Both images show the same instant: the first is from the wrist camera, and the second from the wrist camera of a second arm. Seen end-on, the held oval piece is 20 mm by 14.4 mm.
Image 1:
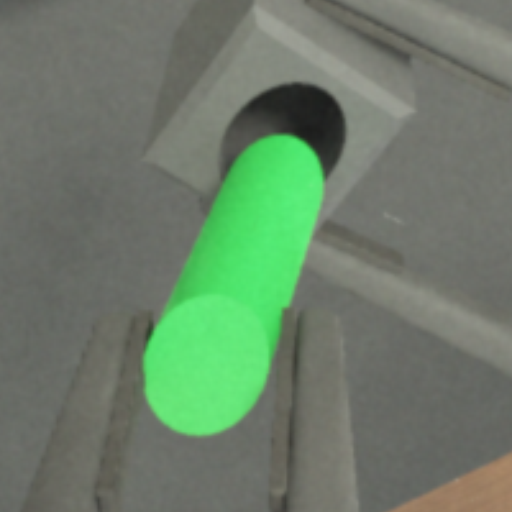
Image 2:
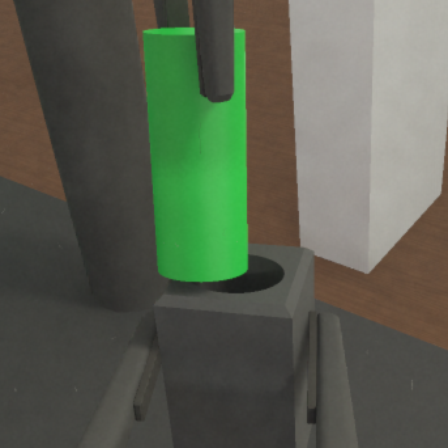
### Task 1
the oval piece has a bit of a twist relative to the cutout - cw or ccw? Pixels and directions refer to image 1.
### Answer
ccw
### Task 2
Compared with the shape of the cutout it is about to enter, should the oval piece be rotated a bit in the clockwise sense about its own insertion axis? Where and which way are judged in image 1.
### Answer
Yes
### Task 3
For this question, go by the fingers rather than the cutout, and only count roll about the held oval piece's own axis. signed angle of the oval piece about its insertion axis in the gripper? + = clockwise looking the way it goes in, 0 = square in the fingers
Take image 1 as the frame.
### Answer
+23°
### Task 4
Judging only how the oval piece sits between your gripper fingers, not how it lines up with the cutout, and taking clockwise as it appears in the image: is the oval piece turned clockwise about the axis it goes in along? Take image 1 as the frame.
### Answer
Yes
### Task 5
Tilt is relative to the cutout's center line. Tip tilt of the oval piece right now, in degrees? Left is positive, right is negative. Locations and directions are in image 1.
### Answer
-7°
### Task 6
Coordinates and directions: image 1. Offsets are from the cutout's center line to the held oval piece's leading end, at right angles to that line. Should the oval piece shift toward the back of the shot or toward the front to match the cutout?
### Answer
Toward the front
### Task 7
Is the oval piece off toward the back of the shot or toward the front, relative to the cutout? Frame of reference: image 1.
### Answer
Toward the back
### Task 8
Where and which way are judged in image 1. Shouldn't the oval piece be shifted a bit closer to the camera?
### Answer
Yes
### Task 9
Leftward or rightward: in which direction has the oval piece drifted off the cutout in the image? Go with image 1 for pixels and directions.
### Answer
Leftward
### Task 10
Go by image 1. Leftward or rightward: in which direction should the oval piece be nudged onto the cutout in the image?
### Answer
Rightward
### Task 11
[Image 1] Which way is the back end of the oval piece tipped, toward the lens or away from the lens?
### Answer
Toward the lens
